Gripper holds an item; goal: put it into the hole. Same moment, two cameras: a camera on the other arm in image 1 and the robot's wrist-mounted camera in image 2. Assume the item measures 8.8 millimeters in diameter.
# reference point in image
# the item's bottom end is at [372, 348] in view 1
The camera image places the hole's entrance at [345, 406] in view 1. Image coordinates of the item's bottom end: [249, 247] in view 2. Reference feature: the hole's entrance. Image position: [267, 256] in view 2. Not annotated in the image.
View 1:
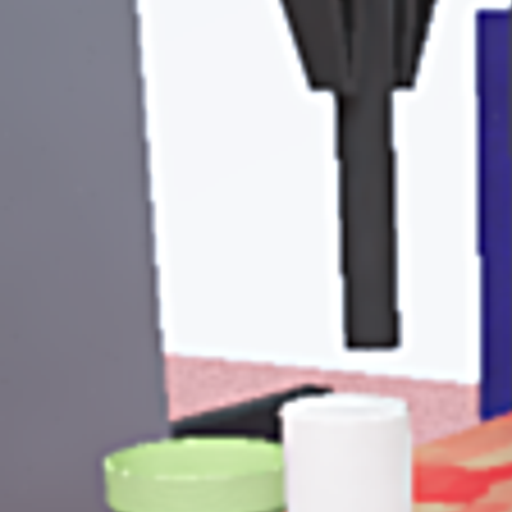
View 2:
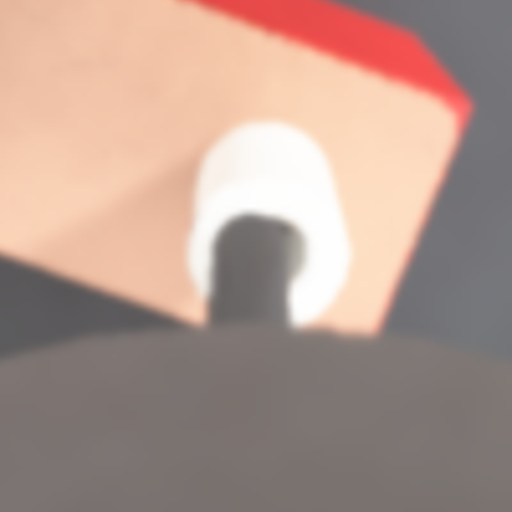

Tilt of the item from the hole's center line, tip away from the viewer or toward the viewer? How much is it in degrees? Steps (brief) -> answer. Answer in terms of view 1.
If it were straight, the item would be seen about 81° from end-on
It's seen about 81° from end-on
Its rear end leans 81 - 81 = 0°
=> 0°

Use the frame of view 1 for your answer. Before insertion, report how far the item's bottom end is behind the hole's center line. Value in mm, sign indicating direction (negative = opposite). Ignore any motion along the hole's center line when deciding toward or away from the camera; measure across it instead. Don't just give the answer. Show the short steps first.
View 1: tip at [372, 348], hole at [345, 406]
View 2: tip at [249, 247], hole at [267, 256]
Let g be the gap along the axis, d the offset away from view 1's camera, and s the offset to the right in view 1
s ≈ 4.2 mm
In view 1 it looks 8.4 mm out along the axis: 0.98 g + 0.19 d = 8.4
In view 2 it looks -2.0 mm across the axis (right is positive): -0.75 d - 0.66 s = -2.0
Solving: g = 8.8 mm, d = -1.0 mm
=> -1.0
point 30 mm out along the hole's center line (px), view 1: [337, 198]
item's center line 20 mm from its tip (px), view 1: [367, 207]
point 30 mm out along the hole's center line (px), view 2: [271, 342]
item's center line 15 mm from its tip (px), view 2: [249, 287]
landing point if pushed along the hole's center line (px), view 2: [249, 226]
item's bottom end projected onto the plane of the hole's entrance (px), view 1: [374, 407]

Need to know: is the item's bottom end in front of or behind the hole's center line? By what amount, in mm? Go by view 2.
3.8 mm in front

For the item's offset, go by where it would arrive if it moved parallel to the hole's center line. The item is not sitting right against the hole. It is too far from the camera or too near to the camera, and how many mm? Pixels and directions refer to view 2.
Too near to the camera, by 3.8 mm.

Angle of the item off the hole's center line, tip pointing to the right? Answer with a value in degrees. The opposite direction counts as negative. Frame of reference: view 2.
0
